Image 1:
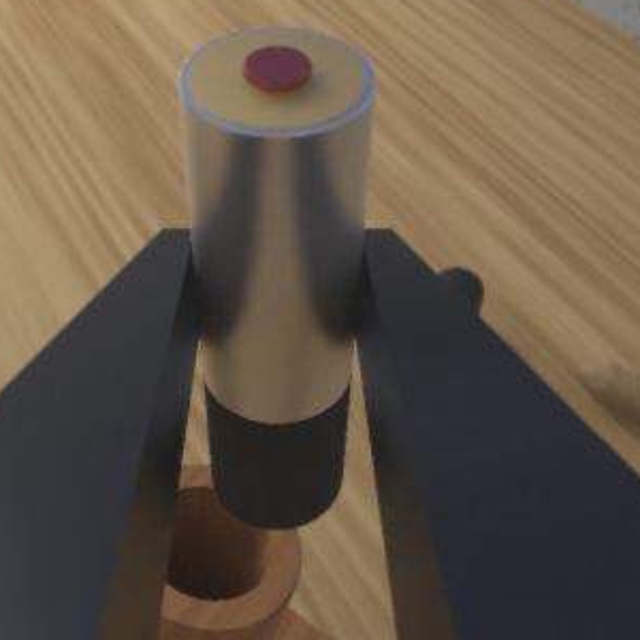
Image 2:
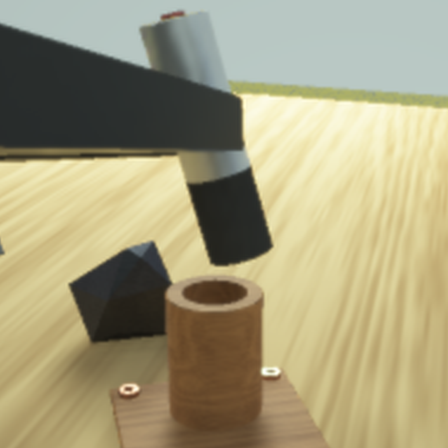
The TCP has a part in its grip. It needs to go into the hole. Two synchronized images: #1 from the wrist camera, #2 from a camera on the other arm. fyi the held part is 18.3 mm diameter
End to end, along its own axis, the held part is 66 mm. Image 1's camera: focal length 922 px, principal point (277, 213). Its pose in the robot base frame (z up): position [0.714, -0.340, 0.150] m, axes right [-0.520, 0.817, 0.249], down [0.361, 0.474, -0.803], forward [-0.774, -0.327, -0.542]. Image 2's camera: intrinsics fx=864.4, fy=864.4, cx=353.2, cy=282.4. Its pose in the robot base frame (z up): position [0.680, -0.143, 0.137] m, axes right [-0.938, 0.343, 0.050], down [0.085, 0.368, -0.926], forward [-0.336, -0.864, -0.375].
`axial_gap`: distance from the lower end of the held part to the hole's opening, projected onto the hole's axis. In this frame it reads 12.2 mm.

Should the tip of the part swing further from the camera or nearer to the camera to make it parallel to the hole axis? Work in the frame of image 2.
Further
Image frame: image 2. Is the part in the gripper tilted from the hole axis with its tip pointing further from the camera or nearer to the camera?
Nearer
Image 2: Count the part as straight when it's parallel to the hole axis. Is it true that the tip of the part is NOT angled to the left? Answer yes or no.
yes
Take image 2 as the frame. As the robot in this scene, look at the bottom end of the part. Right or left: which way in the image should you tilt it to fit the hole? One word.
left
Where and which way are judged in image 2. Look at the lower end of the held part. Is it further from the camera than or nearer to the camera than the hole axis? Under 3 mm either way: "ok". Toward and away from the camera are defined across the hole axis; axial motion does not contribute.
ok
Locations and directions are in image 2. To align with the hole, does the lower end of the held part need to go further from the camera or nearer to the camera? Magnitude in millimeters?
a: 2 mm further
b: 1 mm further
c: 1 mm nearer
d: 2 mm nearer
a
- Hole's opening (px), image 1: (208, 540)
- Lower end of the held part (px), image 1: (277, 471)
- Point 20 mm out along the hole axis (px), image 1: (240, 446)
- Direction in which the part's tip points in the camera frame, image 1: [0.00, 0.75, 0.66]
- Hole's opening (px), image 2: (215, 292)
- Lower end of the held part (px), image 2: (241, 254)
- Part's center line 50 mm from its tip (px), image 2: (190, 76)
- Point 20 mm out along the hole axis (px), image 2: (214, 225)
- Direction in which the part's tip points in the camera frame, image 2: [0.23, 0.92, 0.32]
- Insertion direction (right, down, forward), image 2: [-0.05, 0.93, 0.37]
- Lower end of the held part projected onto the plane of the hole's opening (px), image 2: (241, 295)
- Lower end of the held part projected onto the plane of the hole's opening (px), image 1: (256, 525)
